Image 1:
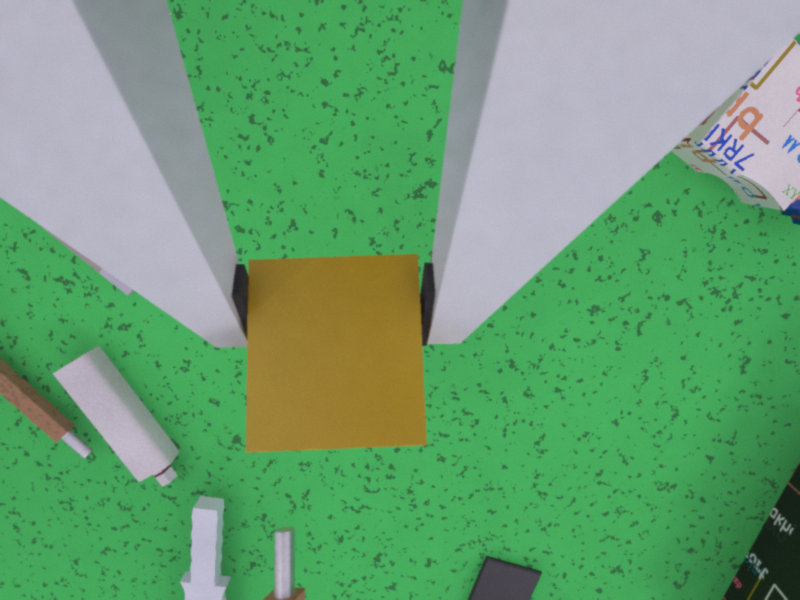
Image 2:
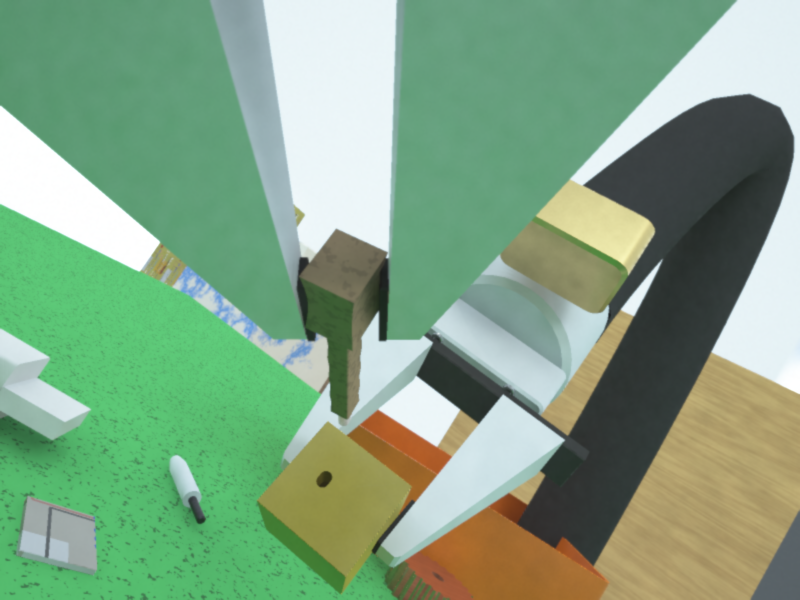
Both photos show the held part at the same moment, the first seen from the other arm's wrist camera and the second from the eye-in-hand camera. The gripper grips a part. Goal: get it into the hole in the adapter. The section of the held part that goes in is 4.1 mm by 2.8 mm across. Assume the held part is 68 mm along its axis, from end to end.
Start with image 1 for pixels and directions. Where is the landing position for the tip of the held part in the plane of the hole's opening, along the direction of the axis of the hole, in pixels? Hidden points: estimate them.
[285, 450]
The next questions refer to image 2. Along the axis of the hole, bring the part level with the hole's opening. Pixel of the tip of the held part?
[343, 436]
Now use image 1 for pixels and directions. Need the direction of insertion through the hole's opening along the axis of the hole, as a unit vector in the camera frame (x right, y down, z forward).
[-0.04, -0.98, 0.20]
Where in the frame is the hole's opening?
[317, 446]
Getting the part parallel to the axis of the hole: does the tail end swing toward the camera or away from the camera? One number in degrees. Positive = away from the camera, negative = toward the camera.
-3
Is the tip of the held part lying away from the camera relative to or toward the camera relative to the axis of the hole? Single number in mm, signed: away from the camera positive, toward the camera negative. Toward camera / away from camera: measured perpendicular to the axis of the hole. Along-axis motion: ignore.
-11.5
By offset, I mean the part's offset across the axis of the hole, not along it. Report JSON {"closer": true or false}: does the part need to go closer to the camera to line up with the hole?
{"closer": false}
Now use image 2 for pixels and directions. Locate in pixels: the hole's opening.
[324, 479]
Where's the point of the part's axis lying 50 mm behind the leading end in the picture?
[344, 321]
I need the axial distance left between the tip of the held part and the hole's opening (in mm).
12.1 mm
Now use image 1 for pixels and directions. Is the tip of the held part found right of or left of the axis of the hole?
Left
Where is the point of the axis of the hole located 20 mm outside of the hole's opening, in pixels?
[318, 562]
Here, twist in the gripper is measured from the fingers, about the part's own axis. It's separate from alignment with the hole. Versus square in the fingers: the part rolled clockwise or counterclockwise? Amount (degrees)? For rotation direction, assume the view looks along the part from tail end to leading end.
Clockwise, 28°
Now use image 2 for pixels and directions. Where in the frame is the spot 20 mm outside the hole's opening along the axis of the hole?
[325, 453]
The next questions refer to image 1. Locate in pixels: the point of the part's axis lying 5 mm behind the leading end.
[284, 562]
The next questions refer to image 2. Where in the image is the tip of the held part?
[345, 419]
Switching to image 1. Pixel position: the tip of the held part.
[285, 529]
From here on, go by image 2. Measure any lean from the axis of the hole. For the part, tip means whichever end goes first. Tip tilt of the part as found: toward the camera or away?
As found, the tip is tilted 2° away from the camera.
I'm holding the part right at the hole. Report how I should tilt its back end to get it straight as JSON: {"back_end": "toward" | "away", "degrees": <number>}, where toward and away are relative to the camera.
{"back_end": "away", "degrees": 2}
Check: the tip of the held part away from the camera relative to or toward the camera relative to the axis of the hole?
Away
